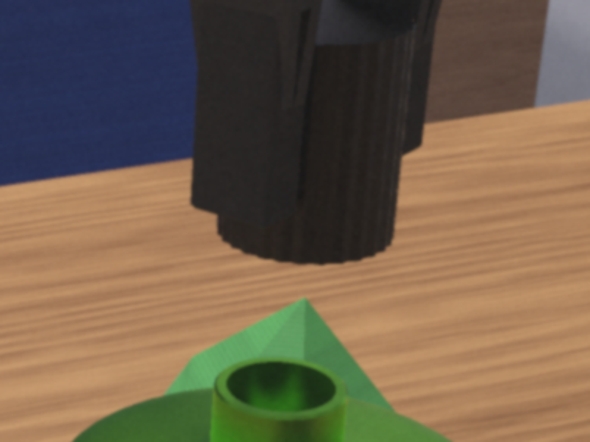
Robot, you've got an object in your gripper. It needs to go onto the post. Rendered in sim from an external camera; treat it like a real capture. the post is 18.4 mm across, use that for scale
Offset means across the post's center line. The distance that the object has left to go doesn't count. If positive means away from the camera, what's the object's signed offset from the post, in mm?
+1.7 mm
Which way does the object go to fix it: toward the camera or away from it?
Toward the camera, 1.7 mm.
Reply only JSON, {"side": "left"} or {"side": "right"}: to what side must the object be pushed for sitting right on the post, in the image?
{"side": "left"}
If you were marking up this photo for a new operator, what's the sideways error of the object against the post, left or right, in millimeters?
Right, 1.4 mm
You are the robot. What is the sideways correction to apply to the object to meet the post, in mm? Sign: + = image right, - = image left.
-1.4 mm
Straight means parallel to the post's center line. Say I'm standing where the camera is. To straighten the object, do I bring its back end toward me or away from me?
Toward
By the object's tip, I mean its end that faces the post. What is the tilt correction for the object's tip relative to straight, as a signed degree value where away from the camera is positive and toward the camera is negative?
+2°
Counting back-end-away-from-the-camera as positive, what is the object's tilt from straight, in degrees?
2 degrees
